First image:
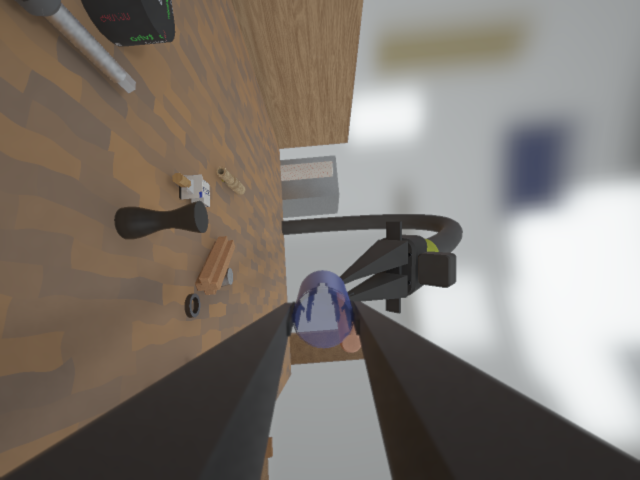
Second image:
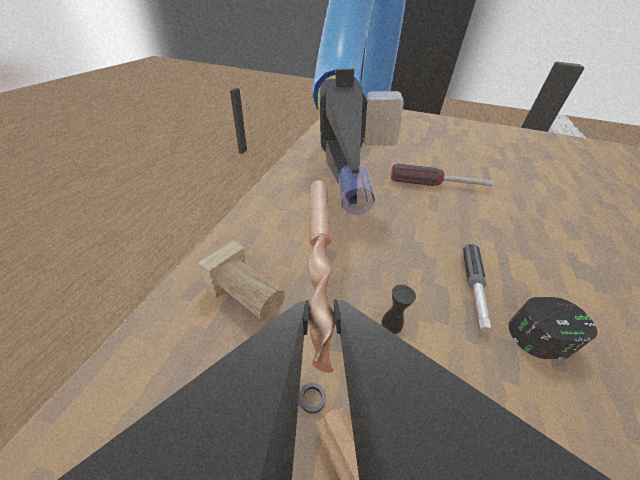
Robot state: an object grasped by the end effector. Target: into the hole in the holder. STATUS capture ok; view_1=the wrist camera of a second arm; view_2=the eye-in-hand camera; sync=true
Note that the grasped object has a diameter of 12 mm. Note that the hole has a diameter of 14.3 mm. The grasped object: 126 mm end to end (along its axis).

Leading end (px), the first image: x=351, y=343
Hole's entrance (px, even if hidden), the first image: x=322, y=293
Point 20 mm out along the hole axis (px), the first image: x=322, y=283
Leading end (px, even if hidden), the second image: x=318, y=187
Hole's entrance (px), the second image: x=358, y=202
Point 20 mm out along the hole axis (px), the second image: x=361, y=218
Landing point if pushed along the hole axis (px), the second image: x=318, y=185
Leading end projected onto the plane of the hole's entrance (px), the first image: x=351, y=345
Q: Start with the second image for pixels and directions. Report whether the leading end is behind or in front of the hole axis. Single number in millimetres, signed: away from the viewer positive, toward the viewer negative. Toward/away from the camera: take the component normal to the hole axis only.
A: -18.4
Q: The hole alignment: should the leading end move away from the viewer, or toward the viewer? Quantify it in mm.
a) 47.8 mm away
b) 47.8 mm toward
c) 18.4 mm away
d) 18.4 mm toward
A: c
